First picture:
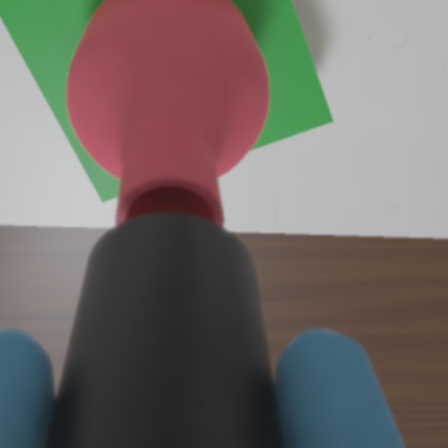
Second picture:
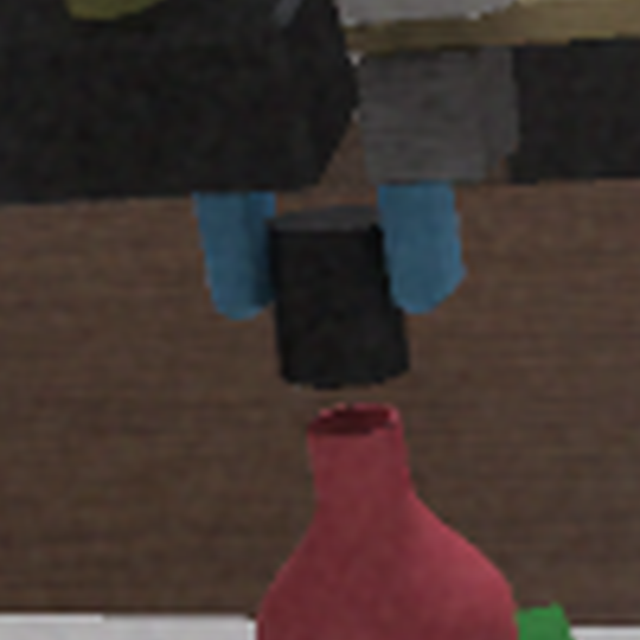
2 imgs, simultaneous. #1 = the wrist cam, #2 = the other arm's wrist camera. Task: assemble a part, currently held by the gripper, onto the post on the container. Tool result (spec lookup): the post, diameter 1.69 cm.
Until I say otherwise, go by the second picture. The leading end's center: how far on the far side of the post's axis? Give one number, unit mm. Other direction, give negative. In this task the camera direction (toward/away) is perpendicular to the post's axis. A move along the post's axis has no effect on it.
0.3
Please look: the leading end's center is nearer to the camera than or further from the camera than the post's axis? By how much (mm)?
further, 0.3 mm
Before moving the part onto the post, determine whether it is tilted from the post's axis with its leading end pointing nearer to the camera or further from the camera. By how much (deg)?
nearer, 2.8 degrees
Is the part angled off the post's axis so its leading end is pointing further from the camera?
no
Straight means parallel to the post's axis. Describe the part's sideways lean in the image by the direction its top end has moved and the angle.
Right, 4.0°
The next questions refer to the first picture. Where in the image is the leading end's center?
[170, 275]
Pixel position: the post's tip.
[169, 223]
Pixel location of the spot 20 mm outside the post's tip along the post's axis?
[172, 361]
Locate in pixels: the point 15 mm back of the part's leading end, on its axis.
[166, 410]
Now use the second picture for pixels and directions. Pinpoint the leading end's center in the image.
[345, 371]
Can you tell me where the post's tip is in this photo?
[352, 419]
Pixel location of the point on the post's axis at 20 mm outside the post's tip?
[334, 310]
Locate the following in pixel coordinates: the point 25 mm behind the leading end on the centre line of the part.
[332, 228]
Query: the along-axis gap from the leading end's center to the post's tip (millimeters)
8.9 mm
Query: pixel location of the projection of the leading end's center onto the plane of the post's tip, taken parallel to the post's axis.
[352, 419]
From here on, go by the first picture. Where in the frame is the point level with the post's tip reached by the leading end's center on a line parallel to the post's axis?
[170, 224]
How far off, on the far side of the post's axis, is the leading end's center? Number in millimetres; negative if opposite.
0.3
